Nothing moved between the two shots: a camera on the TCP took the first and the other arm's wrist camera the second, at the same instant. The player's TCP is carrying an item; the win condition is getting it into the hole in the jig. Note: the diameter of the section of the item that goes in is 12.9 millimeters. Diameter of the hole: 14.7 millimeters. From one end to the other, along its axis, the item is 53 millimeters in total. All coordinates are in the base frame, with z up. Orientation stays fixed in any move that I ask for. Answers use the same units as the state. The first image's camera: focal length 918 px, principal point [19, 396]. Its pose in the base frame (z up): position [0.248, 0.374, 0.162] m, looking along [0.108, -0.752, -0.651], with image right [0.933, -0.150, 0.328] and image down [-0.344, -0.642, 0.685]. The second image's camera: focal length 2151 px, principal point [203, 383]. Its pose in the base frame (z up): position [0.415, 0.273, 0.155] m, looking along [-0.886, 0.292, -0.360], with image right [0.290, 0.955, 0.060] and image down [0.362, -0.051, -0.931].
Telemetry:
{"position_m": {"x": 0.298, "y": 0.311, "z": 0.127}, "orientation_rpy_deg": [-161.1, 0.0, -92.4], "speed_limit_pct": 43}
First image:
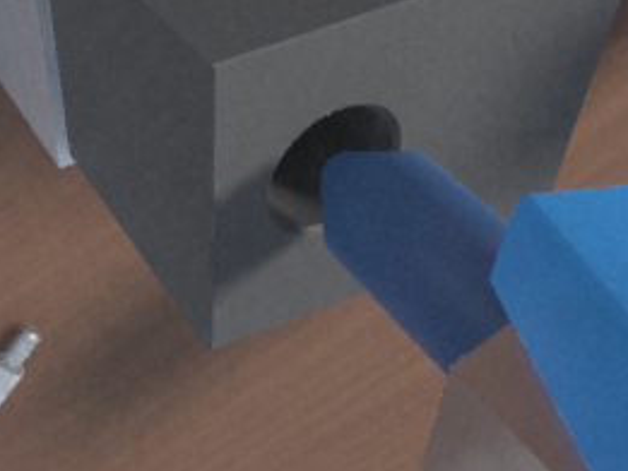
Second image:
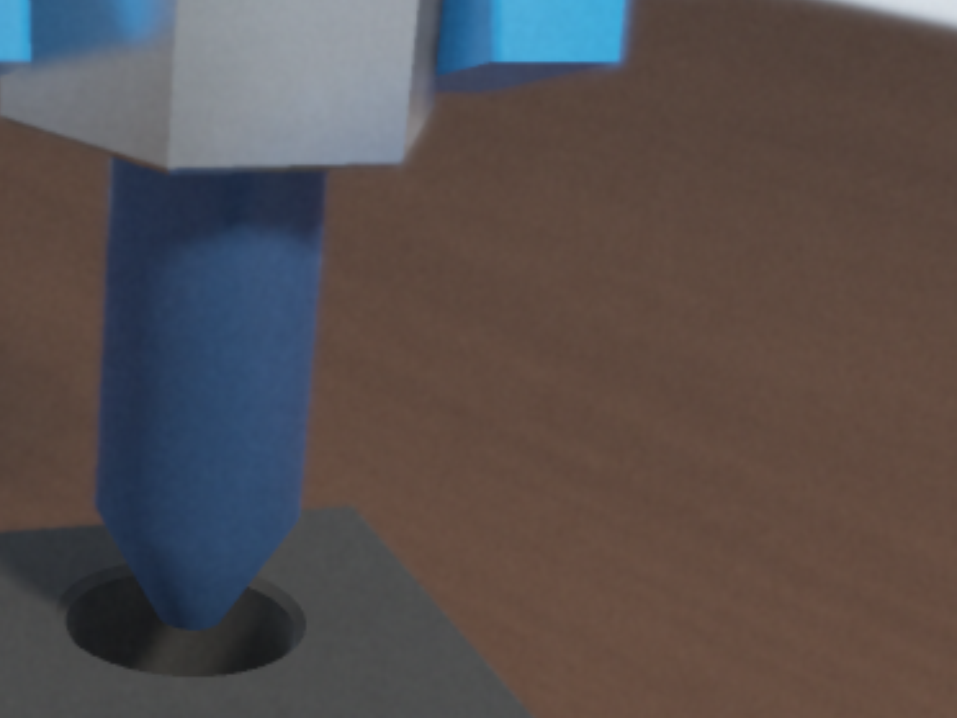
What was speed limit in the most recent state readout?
43%

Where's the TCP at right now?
{"x": 0.298, "y": 0.311, "z": 0.127}
